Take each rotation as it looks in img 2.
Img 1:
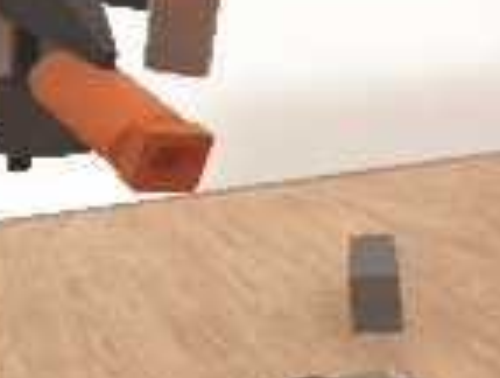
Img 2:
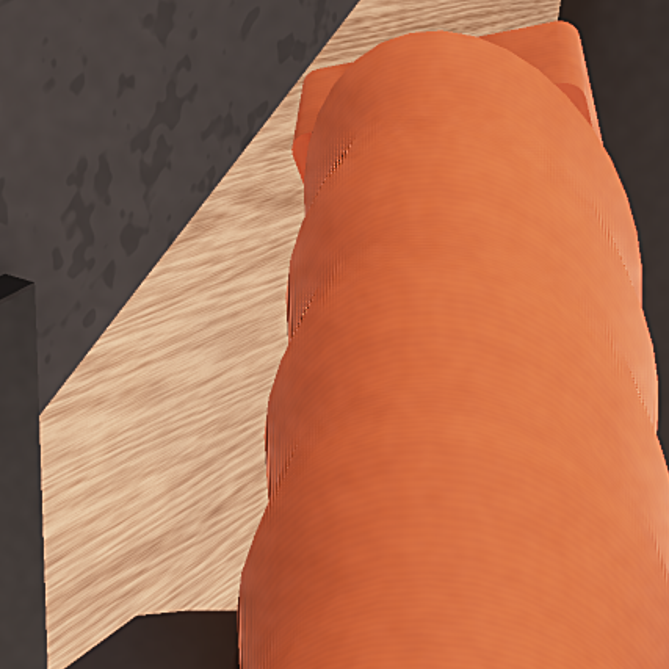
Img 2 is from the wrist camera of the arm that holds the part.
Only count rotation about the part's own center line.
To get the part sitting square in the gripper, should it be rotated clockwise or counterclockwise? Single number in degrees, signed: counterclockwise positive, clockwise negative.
-12
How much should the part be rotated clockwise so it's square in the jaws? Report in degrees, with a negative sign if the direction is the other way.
12
